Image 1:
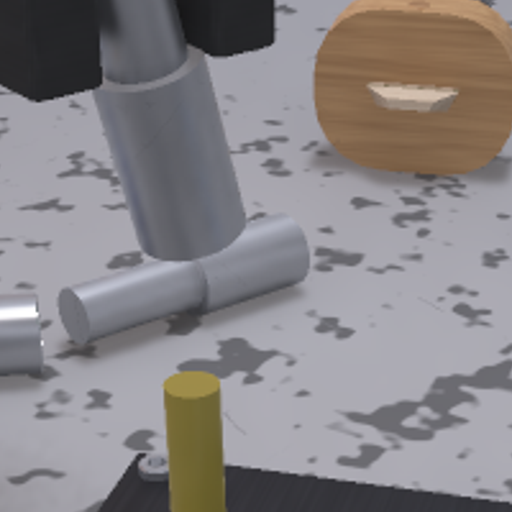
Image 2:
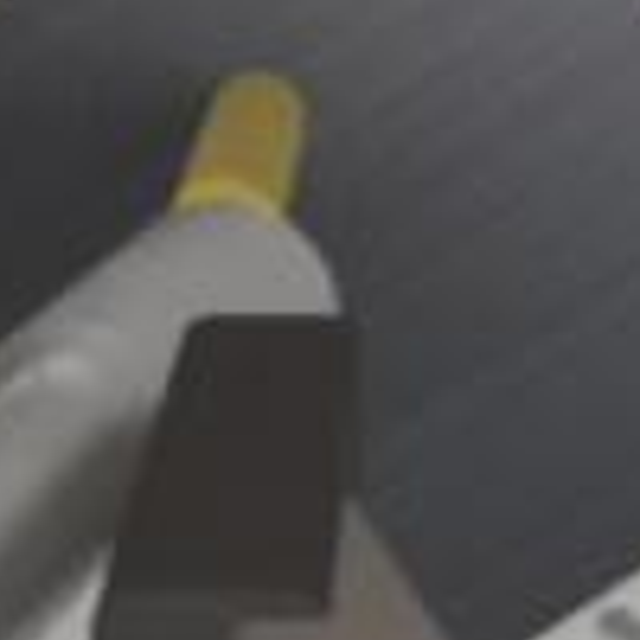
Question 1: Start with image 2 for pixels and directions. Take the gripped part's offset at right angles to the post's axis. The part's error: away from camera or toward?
Toward the camera.

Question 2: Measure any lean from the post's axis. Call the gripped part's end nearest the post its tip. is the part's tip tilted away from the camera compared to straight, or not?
no

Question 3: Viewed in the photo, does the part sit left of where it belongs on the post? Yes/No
No

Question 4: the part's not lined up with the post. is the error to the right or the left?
to the right

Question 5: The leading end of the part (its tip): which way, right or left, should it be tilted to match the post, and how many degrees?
Left, 13°

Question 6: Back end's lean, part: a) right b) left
b
